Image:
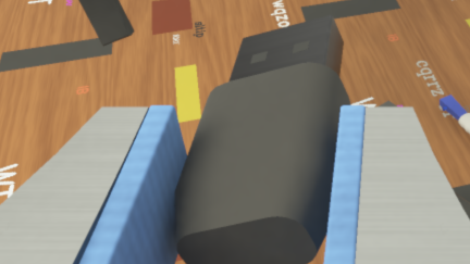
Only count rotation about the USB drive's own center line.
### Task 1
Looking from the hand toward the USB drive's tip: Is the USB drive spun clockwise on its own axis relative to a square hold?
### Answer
No
